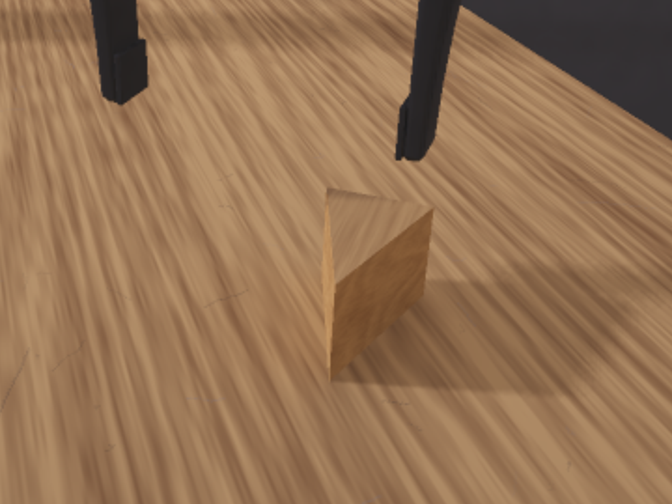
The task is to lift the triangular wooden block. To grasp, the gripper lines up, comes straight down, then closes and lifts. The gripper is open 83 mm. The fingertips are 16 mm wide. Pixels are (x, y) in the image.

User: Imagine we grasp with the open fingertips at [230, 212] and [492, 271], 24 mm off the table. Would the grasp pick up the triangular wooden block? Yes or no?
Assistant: Yes
